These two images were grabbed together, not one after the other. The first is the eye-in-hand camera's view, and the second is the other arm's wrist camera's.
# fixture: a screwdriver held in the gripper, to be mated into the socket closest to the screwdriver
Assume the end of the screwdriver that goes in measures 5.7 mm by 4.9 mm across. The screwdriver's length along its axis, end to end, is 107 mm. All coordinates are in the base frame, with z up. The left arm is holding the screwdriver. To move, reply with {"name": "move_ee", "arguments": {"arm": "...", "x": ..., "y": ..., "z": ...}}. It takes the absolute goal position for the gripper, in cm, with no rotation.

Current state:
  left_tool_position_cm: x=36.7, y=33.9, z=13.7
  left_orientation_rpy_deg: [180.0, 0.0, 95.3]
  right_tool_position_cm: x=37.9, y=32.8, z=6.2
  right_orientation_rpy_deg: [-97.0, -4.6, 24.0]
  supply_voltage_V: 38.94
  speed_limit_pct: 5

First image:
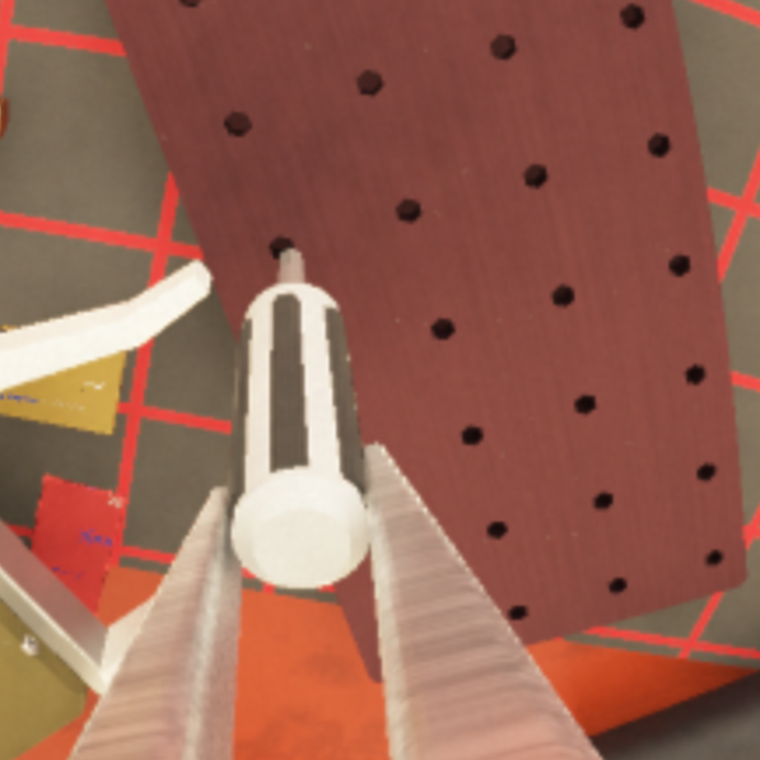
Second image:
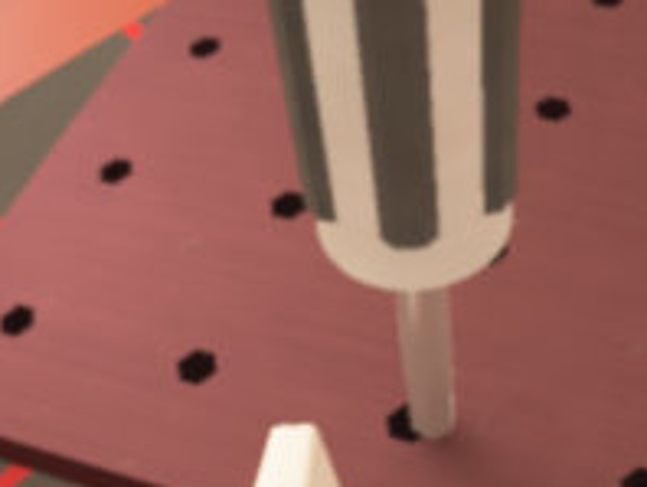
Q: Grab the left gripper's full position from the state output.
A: x=36.7, y=33.9, z=13.7

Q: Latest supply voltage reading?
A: 38.94 V
